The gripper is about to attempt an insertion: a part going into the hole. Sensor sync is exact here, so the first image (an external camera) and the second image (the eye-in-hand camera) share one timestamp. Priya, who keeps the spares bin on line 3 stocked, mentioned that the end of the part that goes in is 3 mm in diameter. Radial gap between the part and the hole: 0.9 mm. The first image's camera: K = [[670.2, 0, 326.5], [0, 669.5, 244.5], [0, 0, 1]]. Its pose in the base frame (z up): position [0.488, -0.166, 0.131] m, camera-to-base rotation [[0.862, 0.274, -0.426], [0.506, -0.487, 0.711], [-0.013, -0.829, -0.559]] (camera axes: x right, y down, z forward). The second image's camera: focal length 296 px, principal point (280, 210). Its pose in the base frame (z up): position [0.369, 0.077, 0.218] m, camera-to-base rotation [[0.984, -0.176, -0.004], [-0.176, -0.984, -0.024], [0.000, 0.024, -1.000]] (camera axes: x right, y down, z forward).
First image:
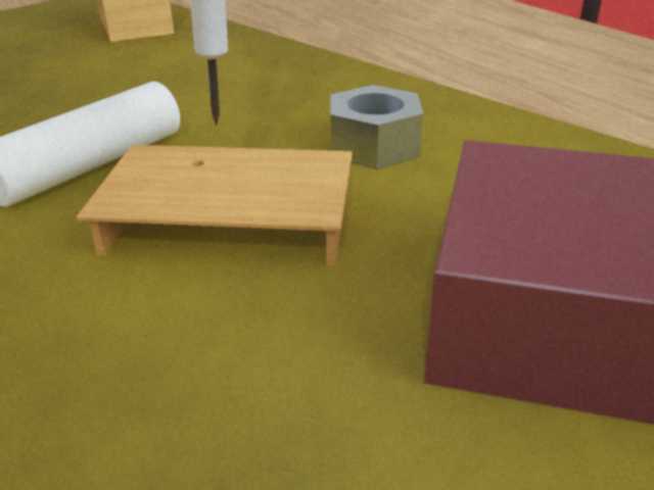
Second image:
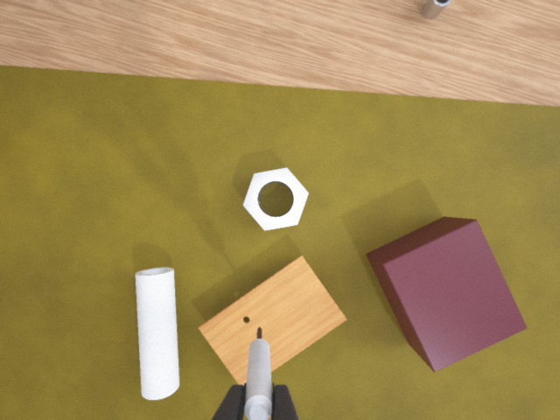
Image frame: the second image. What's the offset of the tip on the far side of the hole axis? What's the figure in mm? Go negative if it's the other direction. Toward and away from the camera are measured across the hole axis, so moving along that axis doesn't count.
-4.7
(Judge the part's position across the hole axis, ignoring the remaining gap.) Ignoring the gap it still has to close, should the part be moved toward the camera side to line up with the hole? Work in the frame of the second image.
No
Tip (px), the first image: (216, 125)
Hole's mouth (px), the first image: (197, 163)
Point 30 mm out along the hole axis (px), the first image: (187, 85)
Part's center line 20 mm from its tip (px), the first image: (212, 70)
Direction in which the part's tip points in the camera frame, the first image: [-0.04, 0.80, 0.59]
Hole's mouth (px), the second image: (246, 319)
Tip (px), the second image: (259, 326)
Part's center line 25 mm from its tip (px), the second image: (259, 346)
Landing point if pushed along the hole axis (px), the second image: (261, 316)
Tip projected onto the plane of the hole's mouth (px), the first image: (221, 169)
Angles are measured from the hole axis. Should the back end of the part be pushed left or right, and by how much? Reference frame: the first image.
Left, 2°
